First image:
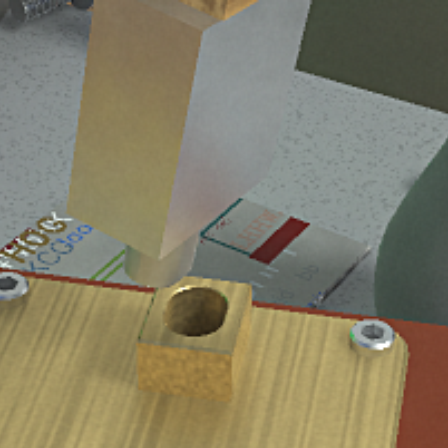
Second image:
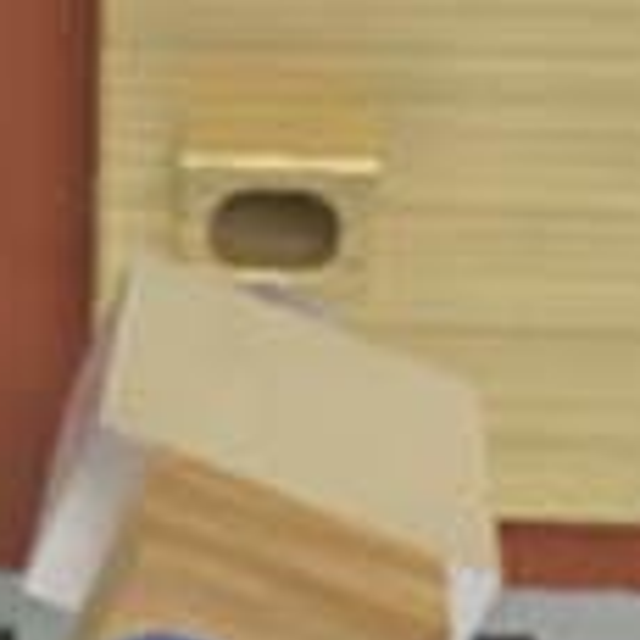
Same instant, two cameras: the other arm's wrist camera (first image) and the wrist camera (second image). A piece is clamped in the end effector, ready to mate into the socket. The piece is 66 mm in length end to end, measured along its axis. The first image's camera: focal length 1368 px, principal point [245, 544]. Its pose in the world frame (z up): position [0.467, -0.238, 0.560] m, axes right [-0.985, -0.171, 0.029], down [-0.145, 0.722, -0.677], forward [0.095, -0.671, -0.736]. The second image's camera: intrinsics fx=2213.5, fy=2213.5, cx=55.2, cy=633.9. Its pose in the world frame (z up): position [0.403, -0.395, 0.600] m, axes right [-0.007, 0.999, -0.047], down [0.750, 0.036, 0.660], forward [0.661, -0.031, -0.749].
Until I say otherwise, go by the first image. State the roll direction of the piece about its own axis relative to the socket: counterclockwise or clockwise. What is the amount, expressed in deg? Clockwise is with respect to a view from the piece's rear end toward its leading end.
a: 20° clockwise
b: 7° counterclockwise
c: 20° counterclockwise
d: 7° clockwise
a

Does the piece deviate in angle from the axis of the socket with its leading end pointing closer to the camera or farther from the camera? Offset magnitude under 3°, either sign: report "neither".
neither

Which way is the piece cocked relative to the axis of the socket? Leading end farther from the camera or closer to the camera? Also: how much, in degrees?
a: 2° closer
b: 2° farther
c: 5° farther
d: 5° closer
a

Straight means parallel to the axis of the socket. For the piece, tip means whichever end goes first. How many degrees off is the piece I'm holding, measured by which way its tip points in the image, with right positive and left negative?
-10°
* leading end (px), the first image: [157, 267]
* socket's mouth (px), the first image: [195, 310]
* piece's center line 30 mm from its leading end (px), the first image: [198, 54]
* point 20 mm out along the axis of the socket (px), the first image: [196, 181]
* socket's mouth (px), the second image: [274, 234]
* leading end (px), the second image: [274, 333]
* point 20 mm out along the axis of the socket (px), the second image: [281, 377]
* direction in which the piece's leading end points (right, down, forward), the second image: [0.11, -0.52, 0.85]
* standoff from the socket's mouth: 6.5 mm
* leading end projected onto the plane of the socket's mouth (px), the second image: [272, 288]
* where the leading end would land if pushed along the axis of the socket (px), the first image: [158, 306]
